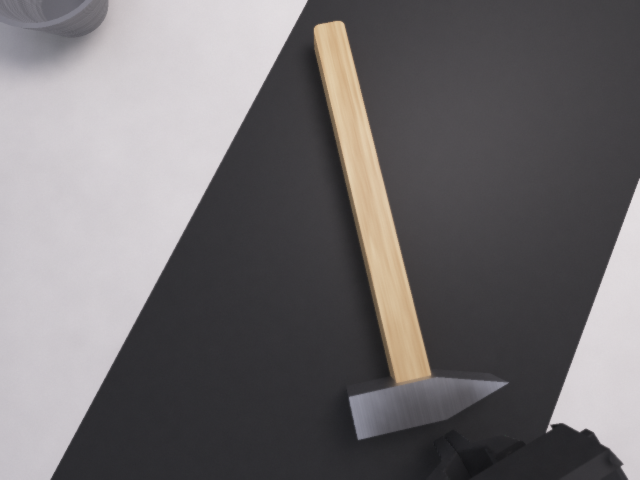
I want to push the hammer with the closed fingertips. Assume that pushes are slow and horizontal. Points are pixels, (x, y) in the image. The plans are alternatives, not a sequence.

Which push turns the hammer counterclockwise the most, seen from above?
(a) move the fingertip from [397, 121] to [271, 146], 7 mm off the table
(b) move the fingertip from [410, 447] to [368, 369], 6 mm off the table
(a)
